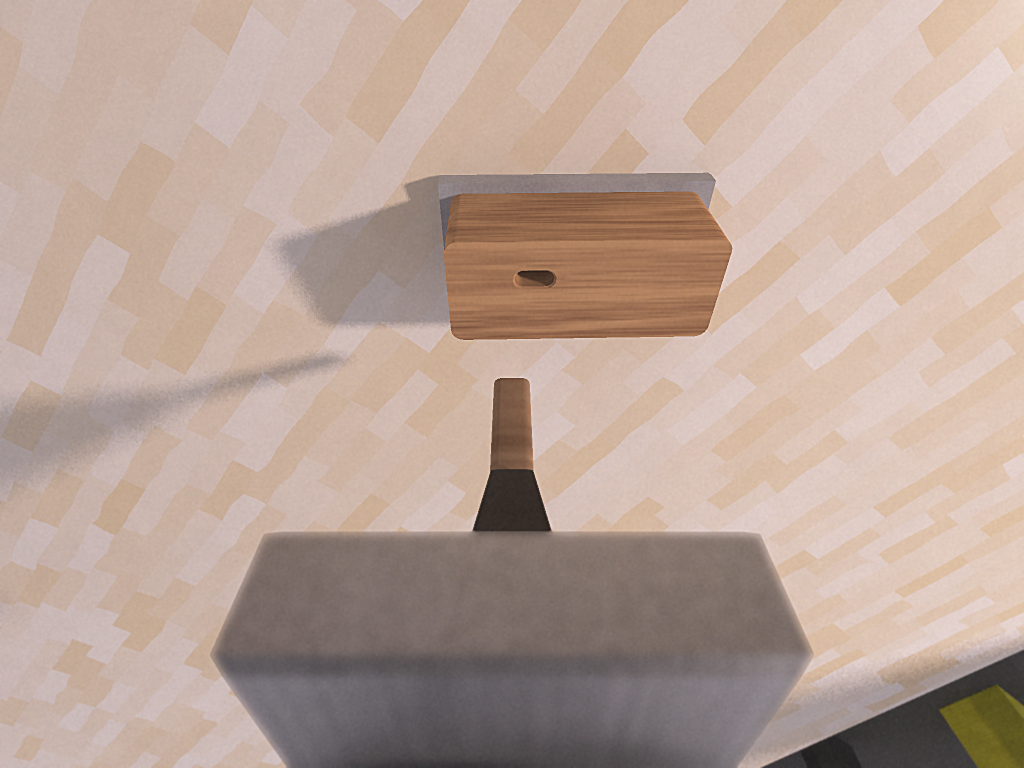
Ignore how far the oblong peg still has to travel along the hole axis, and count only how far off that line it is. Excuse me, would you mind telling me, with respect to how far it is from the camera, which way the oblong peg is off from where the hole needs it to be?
Too far from the camera
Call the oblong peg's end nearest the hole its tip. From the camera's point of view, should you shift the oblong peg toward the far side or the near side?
The near side
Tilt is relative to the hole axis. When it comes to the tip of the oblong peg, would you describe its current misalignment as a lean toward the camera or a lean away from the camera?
Away
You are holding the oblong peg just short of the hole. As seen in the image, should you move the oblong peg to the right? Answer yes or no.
Yes
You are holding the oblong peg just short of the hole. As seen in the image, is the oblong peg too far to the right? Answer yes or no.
No
